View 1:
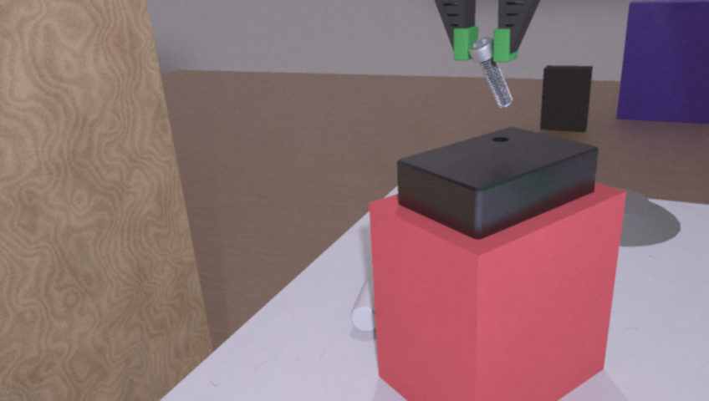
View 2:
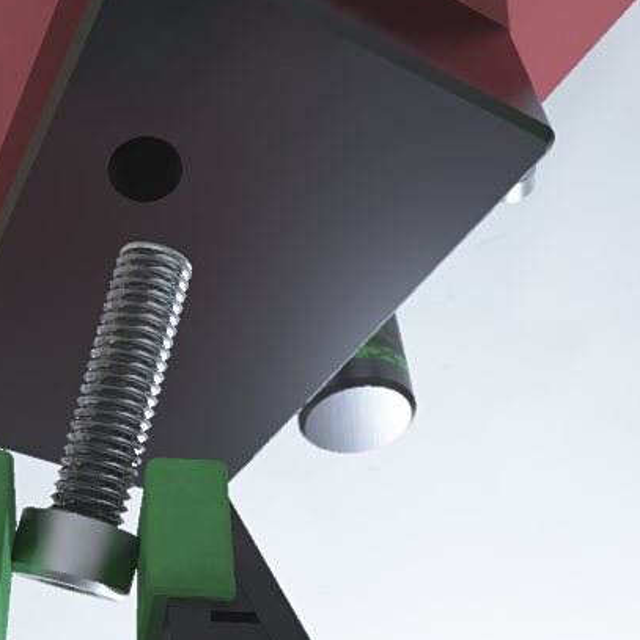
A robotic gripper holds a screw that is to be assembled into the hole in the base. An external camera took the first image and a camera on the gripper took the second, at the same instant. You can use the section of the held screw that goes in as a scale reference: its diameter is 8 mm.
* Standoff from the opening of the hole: 19 mm
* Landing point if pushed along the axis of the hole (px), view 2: (154, 153)
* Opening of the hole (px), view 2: (145, 170)
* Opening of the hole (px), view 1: (500, 139)
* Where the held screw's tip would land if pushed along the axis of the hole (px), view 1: (503, 138)
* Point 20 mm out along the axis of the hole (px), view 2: (145, 285)
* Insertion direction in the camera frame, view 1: [0.06, 0.92, 0.38]
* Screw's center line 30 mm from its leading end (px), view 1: (484, 52)
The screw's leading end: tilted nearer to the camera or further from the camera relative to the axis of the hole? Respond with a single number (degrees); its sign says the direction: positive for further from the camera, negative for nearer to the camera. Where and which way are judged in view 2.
-24.7
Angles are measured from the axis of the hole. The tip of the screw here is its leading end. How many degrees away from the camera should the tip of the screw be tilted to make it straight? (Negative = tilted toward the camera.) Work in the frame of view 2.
24.7°
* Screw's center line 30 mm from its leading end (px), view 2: (80, 535)
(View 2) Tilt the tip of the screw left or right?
Left
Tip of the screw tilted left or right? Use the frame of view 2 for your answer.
Right
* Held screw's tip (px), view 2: (156, 259)
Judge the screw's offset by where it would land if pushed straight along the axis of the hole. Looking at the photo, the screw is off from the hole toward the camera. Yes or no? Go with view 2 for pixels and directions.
Yes
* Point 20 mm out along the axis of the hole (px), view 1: (501, 100)
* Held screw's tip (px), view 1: (505, 102)
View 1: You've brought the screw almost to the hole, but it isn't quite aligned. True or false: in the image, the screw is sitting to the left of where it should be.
False
